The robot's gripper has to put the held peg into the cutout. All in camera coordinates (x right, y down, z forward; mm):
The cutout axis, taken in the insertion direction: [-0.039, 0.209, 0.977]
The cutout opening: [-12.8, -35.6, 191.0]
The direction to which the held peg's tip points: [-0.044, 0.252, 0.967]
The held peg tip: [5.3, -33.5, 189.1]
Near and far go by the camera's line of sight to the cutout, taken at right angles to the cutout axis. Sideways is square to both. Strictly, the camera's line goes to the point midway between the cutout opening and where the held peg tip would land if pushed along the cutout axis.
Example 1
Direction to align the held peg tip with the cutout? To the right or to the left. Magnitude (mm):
18.1 mm left

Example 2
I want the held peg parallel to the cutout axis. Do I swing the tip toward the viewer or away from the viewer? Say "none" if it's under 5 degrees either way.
none

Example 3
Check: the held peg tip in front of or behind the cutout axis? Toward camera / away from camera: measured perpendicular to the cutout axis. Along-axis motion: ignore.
in front

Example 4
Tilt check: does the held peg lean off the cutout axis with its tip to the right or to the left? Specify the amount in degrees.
0 degrees
